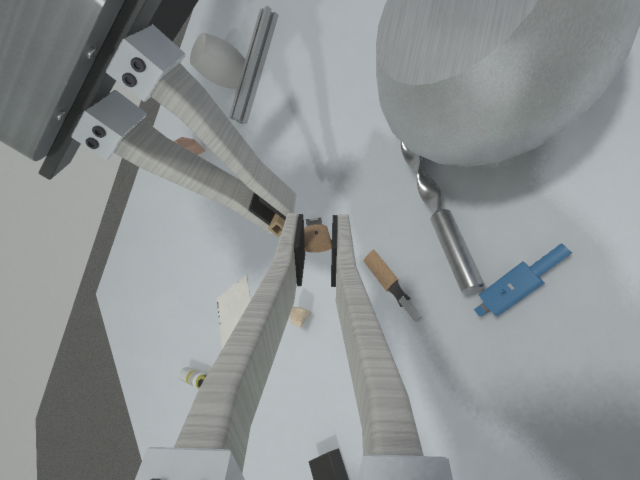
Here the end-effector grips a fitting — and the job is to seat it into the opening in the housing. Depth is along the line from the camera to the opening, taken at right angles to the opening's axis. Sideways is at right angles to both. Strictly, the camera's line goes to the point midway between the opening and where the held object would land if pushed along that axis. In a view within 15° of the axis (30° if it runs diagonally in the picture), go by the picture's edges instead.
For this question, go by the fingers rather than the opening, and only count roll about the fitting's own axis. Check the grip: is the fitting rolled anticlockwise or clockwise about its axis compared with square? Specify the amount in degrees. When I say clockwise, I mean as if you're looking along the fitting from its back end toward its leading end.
Hard to tell from this view: probably between 8 degrees clockwise and 32 degrees anticlockwise. I'd look again from closer, or from another side.

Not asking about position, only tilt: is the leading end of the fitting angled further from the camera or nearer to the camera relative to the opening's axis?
Further

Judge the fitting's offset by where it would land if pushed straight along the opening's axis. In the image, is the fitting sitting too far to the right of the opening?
Yes

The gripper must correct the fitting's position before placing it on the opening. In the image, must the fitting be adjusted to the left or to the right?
To the left

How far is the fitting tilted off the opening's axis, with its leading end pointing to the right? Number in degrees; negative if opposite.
-5

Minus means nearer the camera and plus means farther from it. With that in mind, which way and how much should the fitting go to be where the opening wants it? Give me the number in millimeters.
+17.7 mm

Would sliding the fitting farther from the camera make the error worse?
No
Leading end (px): (312, 215)
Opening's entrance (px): (277, 229)
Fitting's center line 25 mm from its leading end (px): (315, 227)
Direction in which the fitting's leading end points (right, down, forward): [-0.08, -0.32, 0.94]
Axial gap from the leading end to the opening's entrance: 1.1 mm
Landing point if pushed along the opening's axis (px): (313, 213)
